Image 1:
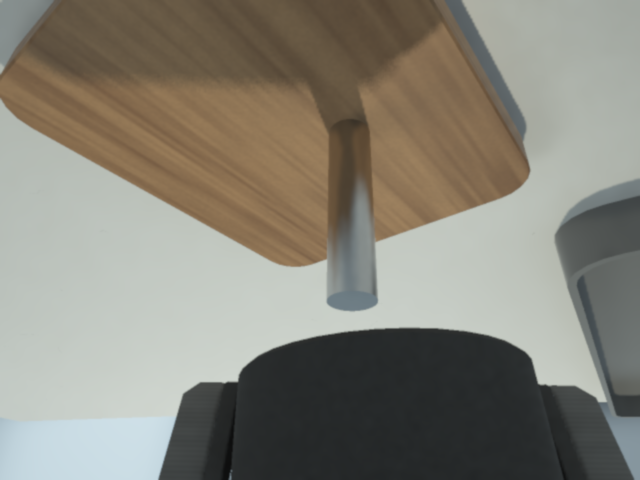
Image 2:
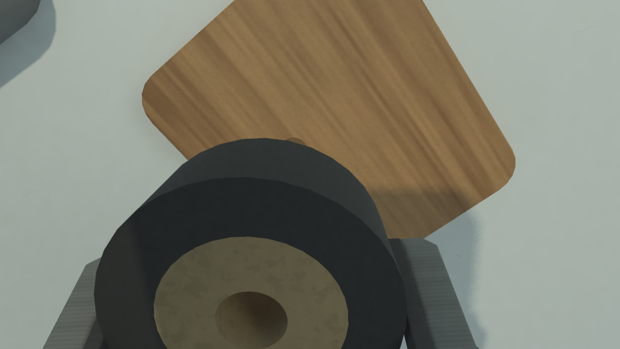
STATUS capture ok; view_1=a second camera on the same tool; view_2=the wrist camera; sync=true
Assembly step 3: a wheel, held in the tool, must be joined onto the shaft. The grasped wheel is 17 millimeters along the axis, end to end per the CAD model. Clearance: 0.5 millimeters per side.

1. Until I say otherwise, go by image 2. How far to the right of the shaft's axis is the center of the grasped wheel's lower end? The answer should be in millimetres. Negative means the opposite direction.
-3.4
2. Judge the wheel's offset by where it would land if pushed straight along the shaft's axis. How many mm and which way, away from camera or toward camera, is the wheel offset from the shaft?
2.8 mm away from the camera.
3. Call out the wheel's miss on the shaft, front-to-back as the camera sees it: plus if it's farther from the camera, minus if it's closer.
+2.8 mm
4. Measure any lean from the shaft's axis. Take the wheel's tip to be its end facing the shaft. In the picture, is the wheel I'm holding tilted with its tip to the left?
No
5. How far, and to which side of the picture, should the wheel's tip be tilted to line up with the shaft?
2.2° to the left
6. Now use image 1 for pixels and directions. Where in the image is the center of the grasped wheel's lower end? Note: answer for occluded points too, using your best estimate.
[380, 374]
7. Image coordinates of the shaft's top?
[352, 301]
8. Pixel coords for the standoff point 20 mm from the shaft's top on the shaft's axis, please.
[354, 437]
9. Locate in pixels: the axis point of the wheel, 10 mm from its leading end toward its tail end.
[387, 452]
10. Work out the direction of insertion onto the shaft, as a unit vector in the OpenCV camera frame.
[0.02, -0.85, 0.52]
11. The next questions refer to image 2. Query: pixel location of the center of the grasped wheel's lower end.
[267, 249]
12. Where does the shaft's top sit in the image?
[290, 206]
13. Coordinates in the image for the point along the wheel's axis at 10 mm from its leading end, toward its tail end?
[258, 287]
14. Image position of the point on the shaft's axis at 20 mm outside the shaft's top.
[287, 265]
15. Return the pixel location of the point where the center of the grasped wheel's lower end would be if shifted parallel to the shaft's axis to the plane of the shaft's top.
[272, 216]
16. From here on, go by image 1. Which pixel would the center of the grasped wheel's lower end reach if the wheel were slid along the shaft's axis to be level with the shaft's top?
[377, 295]
